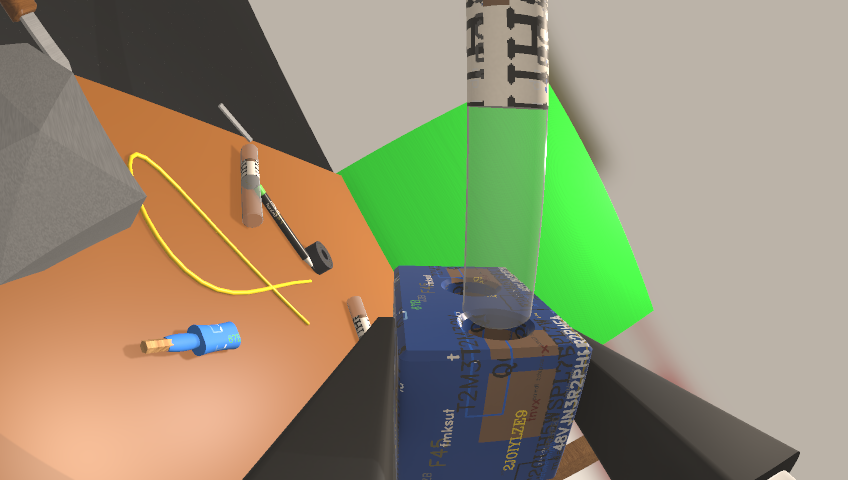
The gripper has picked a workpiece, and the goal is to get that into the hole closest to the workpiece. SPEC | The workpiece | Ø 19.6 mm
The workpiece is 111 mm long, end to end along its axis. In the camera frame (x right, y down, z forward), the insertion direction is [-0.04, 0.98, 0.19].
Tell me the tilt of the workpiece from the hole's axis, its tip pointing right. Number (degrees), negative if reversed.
1

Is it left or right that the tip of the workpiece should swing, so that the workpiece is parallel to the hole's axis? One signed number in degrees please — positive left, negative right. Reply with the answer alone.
1

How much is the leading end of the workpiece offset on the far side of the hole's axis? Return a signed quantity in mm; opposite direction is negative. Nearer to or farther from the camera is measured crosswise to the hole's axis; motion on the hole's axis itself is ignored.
-2.1

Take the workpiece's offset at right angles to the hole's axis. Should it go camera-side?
No.

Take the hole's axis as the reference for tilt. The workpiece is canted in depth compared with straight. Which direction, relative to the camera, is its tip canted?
Away from the camera

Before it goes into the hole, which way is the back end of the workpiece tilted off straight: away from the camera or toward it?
The back end is tilted 9° toward the camera.

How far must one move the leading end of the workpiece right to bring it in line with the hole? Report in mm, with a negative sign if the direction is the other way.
0.2

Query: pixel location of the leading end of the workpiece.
[496, 312]

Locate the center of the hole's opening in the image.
[496, 322]

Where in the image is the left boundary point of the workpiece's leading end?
[466, 309]

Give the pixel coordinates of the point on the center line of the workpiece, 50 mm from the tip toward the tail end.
[507, 130]

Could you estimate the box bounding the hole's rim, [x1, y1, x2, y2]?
[462, 310, 529, 337]

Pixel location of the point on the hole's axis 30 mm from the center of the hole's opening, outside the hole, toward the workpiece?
[506, 220]

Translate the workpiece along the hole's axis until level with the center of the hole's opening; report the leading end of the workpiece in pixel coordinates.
[495, 325]

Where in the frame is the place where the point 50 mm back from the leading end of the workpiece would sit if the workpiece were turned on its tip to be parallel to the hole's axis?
[511, 131]
